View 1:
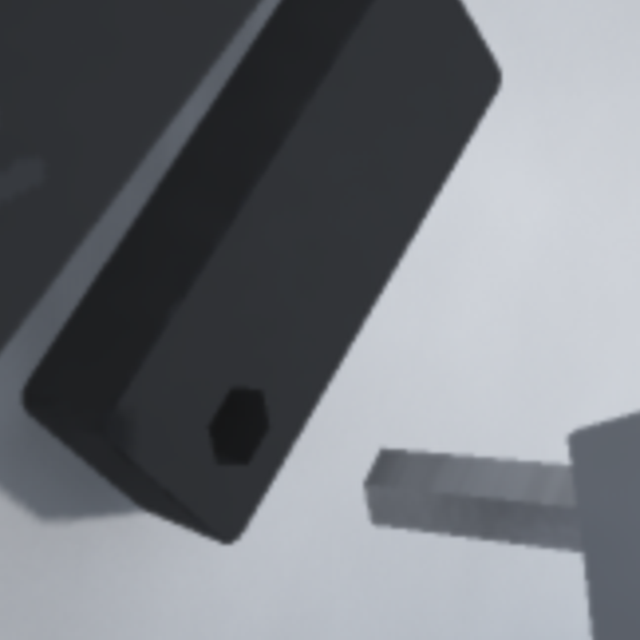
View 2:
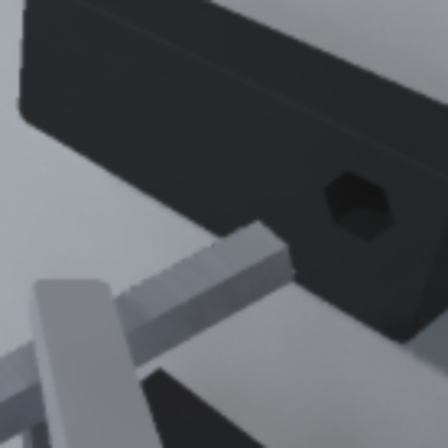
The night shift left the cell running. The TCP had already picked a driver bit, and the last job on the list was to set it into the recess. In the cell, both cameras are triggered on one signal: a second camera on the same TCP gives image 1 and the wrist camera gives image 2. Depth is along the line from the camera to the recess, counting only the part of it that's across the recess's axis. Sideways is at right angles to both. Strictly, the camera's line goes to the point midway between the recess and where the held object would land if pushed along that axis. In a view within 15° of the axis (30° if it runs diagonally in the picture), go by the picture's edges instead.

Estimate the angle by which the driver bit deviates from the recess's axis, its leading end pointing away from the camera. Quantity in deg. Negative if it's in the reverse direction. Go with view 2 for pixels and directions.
-9
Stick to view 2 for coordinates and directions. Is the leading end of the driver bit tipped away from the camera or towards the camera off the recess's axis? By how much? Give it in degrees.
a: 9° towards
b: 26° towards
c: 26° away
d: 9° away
a
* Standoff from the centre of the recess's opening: 18.2 mm
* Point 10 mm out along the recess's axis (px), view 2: (308, 242)
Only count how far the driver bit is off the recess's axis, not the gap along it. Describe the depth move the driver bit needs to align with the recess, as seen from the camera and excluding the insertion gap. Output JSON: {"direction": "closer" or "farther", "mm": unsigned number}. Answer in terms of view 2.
{"direction": "farther", "mm": 2.8}
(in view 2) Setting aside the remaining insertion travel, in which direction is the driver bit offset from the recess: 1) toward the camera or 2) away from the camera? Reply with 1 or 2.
1
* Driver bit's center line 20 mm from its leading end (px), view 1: (561, 507)
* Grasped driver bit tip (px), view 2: (269, 252)
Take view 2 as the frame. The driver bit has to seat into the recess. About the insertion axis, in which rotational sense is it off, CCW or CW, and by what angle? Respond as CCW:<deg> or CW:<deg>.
CW:7
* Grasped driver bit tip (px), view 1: (385, 488)
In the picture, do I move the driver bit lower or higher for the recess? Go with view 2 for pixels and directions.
Move it lower in the picture.
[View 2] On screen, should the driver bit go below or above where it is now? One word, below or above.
below
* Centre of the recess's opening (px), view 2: (358, 206)
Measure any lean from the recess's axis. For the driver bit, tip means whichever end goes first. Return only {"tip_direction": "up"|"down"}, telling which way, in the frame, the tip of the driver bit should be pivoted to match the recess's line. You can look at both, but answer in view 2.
{"tip_direction": "up"}
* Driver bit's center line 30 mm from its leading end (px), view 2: (52, 371)
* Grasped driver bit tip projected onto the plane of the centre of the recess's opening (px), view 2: (364, 186)
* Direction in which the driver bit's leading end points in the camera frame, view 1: [-0.77, 0.02, 0.64]
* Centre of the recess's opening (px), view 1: (239, 426)
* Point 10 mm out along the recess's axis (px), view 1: (309, 450)
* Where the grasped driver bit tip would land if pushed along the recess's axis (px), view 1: (254, 442)
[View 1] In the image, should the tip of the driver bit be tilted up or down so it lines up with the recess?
up
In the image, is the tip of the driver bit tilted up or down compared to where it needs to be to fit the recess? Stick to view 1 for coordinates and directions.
down
